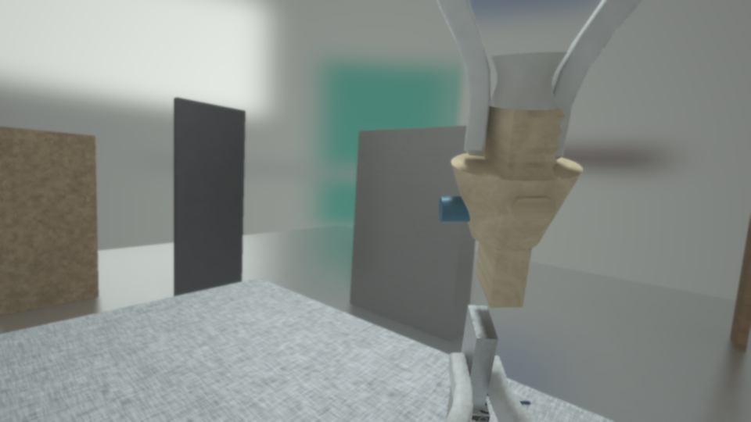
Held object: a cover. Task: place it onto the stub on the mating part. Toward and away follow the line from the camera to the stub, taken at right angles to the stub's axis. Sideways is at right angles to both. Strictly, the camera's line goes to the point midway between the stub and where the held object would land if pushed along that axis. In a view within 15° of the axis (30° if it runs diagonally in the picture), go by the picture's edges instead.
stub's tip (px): (482, 321)
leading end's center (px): (497, 289)
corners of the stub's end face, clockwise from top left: (468, 304), (487, 305), (498, 339), (476, 338)
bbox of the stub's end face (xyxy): [468, 304, 498, 339]
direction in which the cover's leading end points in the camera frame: [0.03, 0.93, 0.37]
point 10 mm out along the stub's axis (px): (485, 301)
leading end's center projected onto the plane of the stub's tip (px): (492, 315)
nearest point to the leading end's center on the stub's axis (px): (486, 295)
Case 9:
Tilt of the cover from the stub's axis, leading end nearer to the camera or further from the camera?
nearer
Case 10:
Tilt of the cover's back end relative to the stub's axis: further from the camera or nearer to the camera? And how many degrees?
3 deg further
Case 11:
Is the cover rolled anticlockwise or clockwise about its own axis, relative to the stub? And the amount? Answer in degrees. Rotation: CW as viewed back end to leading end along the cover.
2 deg anticlockwise
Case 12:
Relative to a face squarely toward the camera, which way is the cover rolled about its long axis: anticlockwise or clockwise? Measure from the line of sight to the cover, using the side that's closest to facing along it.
anticlockwise
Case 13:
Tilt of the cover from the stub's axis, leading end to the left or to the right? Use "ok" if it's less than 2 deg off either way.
right
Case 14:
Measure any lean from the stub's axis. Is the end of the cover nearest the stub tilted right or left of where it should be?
right
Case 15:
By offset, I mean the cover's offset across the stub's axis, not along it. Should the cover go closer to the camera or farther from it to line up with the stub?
Closer
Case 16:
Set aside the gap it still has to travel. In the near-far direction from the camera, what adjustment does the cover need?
Move it nearer the camera.
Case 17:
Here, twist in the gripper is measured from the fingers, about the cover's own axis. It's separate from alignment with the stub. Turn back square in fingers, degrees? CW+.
+15°
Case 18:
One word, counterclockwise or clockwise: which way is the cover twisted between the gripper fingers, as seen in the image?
counterclockwise
